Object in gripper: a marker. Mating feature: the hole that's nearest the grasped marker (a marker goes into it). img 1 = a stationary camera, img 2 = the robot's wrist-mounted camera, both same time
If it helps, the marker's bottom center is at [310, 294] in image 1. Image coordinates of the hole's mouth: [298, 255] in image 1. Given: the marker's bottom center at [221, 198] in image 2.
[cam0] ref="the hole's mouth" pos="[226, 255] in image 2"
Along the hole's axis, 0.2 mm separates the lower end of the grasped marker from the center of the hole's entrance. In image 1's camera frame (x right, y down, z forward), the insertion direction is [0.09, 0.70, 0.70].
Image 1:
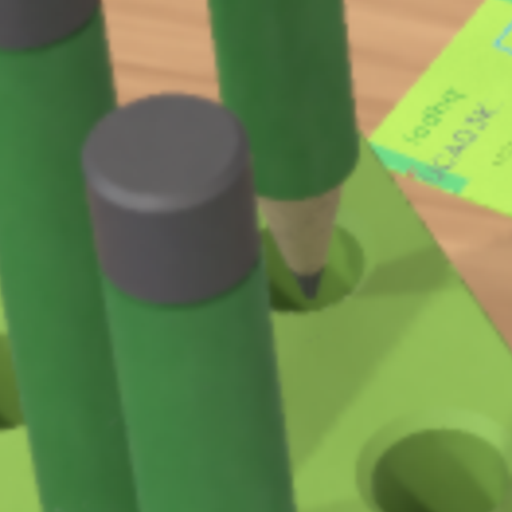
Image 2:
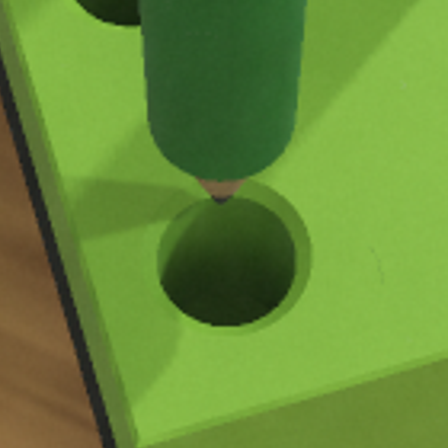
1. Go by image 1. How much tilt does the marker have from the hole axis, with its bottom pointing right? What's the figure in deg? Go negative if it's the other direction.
0
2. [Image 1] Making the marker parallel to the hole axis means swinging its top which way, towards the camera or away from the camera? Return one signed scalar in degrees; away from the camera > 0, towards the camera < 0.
0
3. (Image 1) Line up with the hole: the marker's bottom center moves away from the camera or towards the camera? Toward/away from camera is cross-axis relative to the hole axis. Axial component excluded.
Away
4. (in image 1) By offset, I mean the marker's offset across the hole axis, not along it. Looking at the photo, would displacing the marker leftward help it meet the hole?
Yes
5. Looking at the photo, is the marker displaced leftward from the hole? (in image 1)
No
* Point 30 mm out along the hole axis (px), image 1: [276, 76]
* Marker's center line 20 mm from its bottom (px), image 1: [296, 176]
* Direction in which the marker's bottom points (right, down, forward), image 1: [0.09, 0.70, 0.70]
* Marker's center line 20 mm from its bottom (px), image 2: [221, 127]
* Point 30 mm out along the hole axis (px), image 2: [228, 150]
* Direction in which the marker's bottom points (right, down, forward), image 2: [0.00, 0.34, 0.94]
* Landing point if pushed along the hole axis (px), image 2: [221, 198]
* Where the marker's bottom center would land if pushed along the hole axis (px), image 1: [310, 295]
